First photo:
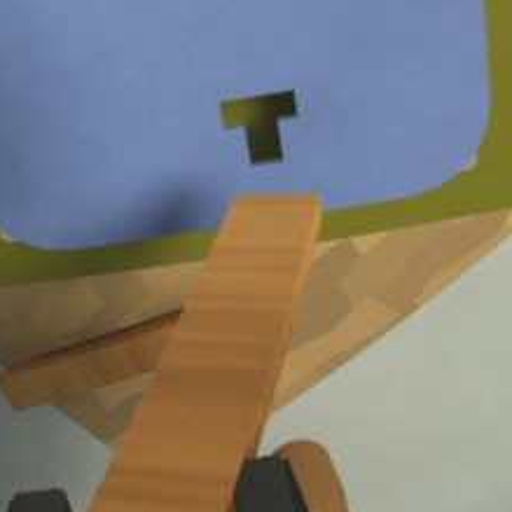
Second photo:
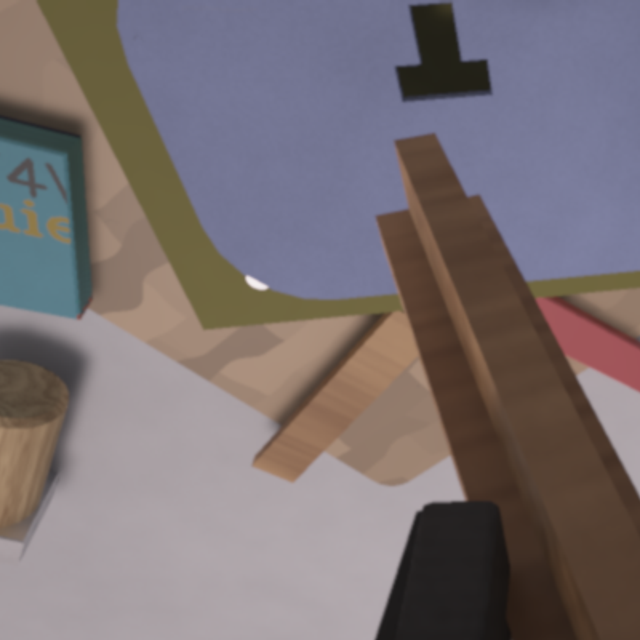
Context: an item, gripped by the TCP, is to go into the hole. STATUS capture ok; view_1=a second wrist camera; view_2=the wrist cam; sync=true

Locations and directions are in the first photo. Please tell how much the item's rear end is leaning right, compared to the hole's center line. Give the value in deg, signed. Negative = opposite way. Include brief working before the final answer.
Leading end at (281, 231)
50 mm back along its center line: (207, 446)
If it were straight, that would be at (316, 442)
The difference has a component of 109.1 px left
At about 8.51 px/mm, that's 109.1 / 8.51 = 12.8 mm
Its rear end leans asin(12.8 / 50) = 15° that way, so its leading end points right
So: -15
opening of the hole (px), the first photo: (262, 130)
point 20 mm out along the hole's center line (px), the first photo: (270, 171)
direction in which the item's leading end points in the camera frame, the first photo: [0.34, -0.39, 0.85]
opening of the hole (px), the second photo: (439, 52)
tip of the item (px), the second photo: (424, 187)
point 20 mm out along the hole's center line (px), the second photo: (433, 102)
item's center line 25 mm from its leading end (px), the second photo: (470, 292)
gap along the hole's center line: 44.7 mm
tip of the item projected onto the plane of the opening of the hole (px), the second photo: (439, 57)
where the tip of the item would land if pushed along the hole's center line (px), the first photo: (261, 127)
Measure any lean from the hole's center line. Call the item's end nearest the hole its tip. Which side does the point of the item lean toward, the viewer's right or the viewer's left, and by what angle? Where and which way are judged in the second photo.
The viewer's left, 14°
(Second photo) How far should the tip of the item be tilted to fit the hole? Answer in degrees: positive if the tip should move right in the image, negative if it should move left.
+14°
